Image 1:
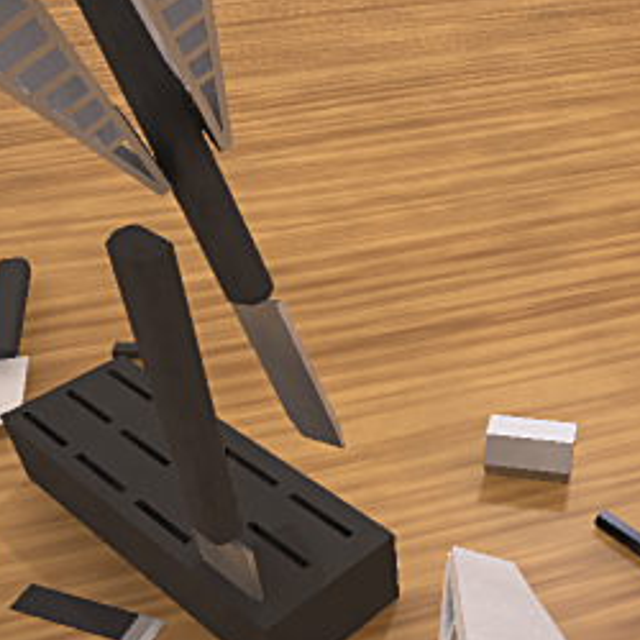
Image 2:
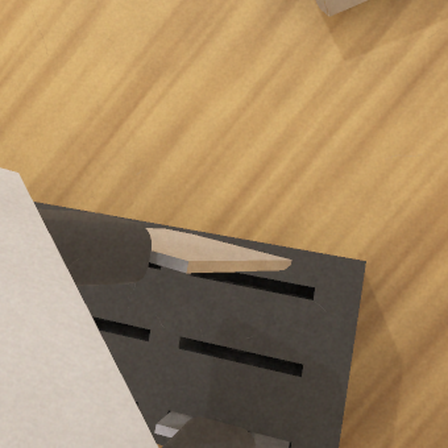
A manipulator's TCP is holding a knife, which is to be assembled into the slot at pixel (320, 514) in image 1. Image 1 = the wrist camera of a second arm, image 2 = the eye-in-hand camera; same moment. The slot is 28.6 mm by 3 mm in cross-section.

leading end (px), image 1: [323, 441]
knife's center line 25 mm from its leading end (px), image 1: [288, 370]
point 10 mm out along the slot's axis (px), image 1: [316, 491]
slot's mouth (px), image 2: [251, 281]
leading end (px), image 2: [238, 248]
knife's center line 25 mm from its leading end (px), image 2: [181, 248]
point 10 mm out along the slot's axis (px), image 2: [247, 281]
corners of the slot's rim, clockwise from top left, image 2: [192, 263], [315, 287], [313, 300], [190, 275]
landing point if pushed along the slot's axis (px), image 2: [247, 252]
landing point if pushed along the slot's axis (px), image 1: [332, 501]

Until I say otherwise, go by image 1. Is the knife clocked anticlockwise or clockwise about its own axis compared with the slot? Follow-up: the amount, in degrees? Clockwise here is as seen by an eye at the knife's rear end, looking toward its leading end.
clockwise, 3 deg

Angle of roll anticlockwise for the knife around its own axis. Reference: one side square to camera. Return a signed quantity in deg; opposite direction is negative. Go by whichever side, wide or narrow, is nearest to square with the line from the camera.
24

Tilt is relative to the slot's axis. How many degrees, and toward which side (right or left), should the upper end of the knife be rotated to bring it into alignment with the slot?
16° to the right

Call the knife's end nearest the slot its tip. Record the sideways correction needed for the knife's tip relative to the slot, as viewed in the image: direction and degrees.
Left, 16°

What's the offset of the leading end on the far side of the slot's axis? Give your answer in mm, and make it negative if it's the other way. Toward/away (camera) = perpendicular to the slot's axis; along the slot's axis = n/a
5

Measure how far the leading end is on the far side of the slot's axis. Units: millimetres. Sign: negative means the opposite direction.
5

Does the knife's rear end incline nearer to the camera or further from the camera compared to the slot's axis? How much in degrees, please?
further, 13 deg

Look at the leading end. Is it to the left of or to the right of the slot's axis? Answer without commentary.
right

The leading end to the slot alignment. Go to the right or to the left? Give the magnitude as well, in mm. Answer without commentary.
left, 4 mm

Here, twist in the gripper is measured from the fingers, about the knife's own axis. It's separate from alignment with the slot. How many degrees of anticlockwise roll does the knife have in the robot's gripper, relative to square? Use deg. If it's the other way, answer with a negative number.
21

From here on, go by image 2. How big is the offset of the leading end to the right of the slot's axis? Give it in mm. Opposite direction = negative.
0

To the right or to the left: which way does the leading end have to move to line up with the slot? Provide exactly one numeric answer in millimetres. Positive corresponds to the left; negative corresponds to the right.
0
